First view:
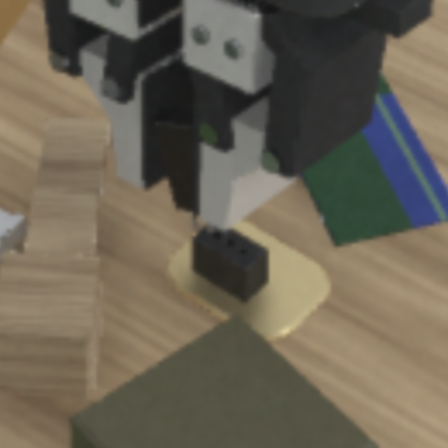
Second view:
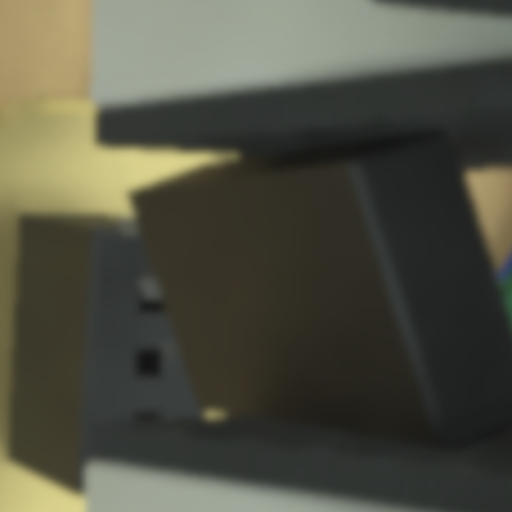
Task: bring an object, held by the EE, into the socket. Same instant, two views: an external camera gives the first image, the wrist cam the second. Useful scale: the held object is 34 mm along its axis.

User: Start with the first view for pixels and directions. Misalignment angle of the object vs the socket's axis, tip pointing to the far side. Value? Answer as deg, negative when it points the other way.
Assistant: 2
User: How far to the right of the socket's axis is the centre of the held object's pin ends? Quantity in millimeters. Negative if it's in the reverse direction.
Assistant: -4.1
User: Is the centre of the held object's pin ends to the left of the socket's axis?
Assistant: Yes
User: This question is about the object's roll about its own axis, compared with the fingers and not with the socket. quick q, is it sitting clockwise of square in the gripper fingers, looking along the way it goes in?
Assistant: no
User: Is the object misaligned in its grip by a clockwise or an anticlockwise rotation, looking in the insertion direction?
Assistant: Anticlockwise
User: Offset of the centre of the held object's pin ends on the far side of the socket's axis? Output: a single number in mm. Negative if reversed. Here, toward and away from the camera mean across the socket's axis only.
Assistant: 1.9
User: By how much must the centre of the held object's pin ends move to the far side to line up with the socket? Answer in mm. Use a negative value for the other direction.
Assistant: -1.9
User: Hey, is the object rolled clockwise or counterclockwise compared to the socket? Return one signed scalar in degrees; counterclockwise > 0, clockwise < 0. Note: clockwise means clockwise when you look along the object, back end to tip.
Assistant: 21
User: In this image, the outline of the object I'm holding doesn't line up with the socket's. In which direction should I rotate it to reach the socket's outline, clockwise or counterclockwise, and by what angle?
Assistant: Clockwise, 21°.
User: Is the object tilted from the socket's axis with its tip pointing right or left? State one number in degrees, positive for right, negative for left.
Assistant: 10
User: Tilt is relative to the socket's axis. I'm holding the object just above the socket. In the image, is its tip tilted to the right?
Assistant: Yes
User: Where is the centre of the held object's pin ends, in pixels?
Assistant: (210, 230)
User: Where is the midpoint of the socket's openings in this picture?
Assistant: (230, 242)
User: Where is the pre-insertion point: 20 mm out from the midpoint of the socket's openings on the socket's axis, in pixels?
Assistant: (231, 173)
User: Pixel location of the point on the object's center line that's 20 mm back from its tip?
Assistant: (194, 165)
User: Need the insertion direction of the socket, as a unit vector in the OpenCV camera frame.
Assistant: [0.01, 0.81, 0.59]
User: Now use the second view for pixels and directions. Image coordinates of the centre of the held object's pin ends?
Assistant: (150, 285)
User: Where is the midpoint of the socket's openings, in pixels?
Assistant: (150, 363)
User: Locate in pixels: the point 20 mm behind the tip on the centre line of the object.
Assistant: (299, 288)
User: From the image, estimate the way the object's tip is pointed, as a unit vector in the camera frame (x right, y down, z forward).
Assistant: [-0.31, 0.01, 0.95]
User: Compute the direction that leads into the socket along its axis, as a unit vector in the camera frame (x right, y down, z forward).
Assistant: [-0.44, -0.10, 0.89]
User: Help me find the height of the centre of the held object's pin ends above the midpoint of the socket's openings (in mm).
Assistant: 1.3
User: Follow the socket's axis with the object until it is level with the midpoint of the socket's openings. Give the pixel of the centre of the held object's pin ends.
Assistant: (139, 282)
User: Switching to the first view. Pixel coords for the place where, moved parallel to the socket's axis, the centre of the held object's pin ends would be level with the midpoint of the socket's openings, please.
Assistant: (210, 235)
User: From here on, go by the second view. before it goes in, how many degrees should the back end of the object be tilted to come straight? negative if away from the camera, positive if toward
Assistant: -9°
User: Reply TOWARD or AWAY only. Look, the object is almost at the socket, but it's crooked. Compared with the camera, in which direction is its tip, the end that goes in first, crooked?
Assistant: AWAY
